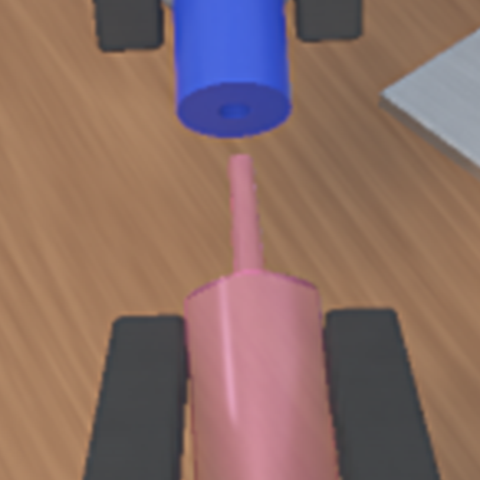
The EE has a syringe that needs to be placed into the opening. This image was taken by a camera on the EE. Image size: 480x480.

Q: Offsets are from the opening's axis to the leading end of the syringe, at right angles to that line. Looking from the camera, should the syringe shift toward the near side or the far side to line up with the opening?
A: Near side
